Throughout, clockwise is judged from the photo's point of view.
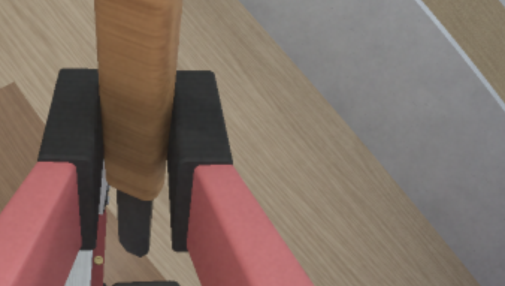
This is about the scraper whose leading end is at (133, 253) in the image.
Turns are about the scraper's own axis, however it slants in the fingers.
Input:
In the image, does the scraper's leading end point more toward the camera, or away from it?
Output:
away
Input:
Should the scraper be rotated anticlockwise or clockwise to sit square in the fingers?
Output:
anticlockwise
